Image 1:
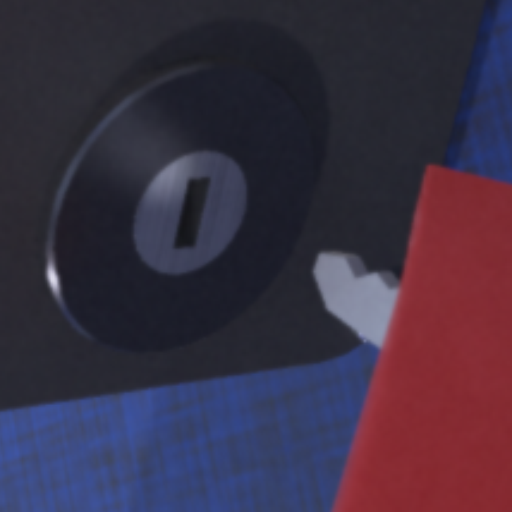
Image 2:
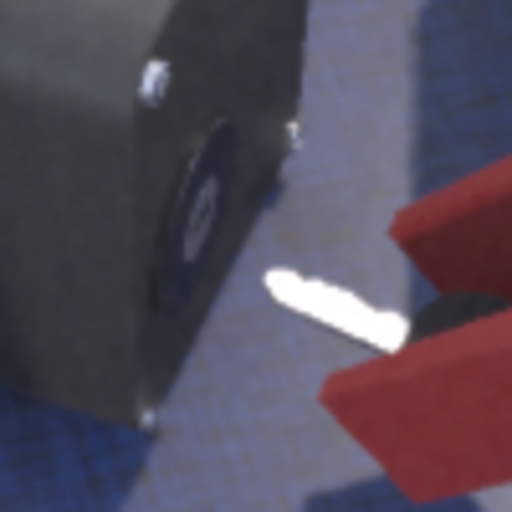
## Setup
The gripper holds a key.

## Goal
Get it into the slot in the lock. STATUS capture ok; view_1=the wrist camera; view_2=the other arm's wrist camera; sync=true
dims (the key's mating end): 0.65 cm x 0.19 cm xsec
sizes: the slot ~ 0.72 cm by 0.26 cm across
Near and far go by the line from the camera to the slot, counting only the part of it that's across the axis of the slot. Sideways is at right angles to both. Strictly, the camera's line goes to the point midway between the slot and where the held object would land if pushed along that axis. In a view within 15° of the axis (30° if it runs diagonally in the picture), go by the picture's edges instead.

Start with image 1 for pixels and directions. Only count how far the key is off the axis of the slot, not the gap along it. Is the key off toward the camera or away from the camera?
away from the camera
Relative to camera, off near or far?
Far
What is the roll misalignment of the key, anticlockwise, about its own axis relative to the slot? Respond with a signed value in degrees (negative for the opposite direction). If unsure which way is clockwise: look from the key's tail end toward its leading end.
-2
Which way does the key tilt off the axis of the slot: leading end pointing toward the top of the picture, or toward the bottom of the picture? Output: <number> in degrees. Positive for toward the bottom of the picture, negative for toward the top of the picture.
-2
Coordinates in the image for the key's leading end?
(323, 261)
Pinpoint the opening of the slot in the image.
(191, 212)
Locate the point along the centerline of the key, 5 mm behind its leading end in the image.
(359, 287)
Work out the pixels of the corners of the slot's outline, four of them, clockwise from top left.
(188, 178), (211, 176), (195, 247), (172, 248)
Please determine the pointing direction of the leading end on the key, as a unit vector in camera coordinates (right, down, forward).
[-0.71, -0.43, 0.56]
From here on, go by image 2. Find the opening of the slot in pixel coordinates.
(200, 219)
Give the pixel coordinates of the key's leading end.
(267, 279)
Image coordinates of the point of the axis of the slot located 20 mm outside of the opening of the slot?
(329, 260)
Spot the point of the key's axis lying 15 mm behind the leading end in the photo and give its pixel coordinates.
(359, 320)
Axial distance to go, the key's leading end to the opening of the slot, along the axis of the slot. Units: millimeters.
11.1 mm
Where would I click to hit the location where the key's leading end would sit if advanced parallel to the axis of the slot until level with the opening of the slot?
(198, 256)
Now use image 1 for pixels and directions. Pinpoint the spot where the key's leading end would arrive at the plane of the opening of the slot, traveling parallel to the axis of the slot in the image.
(253, 214)
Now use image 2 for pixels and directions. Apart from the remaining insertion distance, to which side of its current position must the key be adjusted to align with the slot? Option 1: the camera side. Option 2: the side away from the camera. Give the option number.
1
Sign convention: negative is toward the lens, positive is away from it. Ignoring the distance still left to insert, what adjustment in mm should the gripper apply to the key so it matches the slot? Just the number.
-5.4
